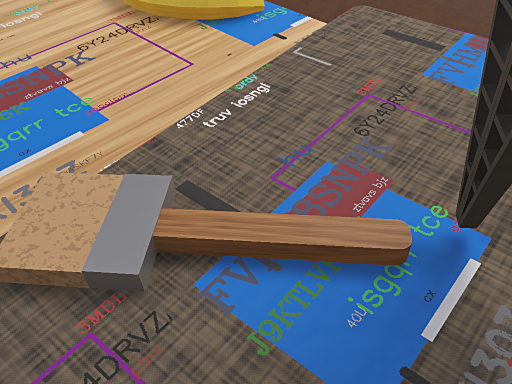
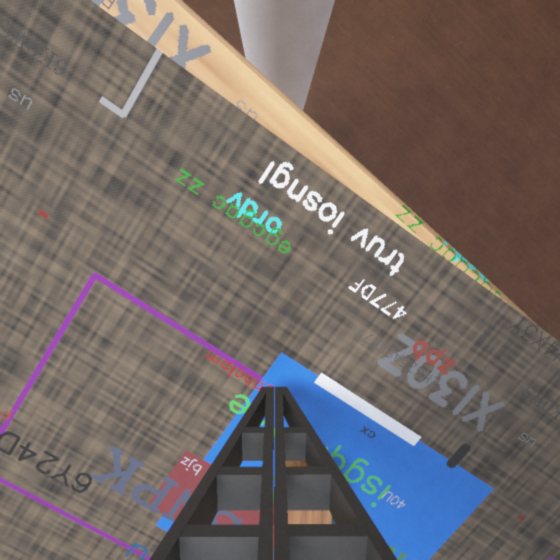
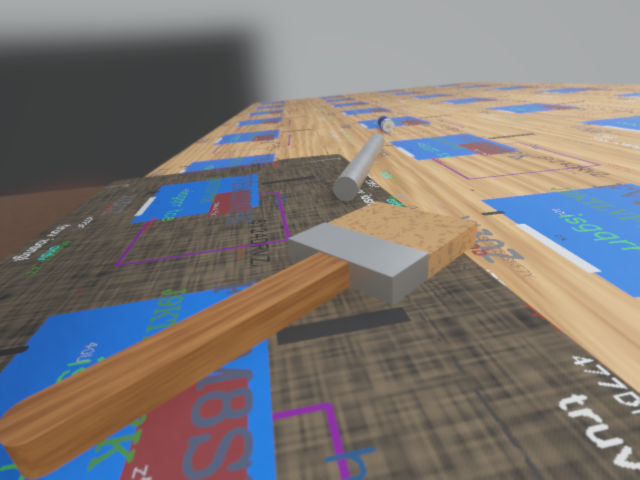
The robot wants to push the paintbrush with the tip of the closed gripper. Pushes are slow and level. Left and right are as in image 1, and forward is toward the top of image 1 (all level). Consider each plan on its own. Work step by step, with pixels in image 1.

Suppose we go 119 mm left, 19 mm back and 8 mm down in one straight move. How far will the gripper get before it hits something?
Path of the gripper's tip: (465, 220) to (215, 270)
Height above the table: 9 mm to 1 mm
After 25 mm, a finger hits the paintbrush at (409, 230).
Answer: About 25 mm

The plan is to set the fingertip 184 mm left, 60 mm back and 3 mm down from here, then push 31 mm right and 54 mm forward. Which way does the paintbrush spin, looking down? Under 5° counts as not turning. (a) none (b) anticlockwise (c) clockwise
Center of mass: (156, 229)
Path: (45, 350) to (144, 243)
The line of the push goes through the center of mass.
That leaves almost no lever to turn it.
Answer: a

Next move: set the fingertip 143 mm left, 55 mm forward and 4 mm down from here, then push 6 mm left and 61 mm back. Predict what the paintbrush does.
Center of mass: (156, 229)
Path: (179, 161) to (152, 244)
The line of the push goes through the center of mass.
That leaves almost no lever to turn it.
Answer: It slides along with almost no turn.
